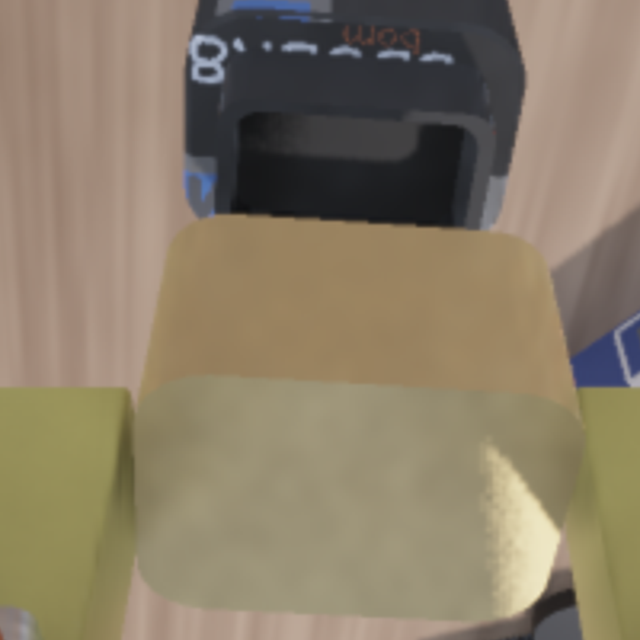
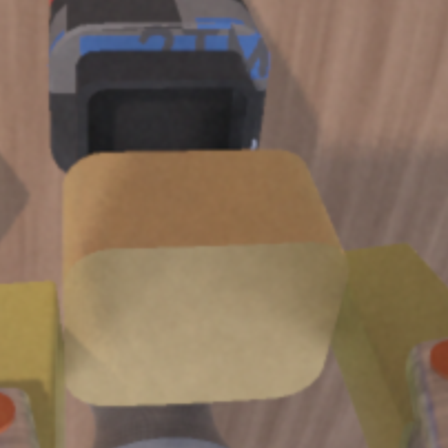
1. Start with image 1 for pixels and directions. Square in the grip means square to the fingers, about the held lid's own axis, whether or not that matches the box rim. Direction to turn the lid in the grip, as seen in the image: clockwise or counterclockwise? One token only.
counterclockwise
